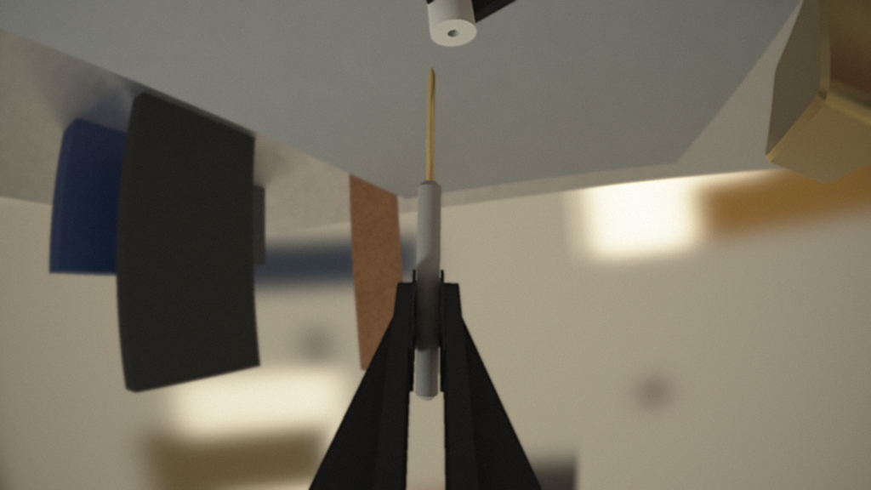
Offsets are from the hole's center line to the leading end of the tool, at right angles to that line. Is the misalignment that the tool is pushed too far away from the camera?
No
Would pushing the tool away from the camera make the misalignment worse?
No
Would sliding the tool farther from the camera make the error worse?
No
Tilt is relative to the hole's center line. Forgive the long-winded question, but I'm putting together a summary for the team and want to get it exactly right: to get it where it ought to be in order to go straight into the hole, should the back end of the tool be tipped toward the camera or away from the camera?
Toward
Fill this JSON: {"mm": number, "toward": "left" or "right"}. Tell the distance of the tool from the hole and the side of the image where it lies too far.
{"mm": 8.1, "toward": "left"}
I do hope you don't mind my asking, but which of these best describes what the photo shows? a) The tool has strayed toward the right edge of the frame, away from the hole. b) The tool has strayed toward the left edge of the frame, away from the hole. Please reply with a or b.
b
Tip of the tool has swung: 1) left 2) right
2
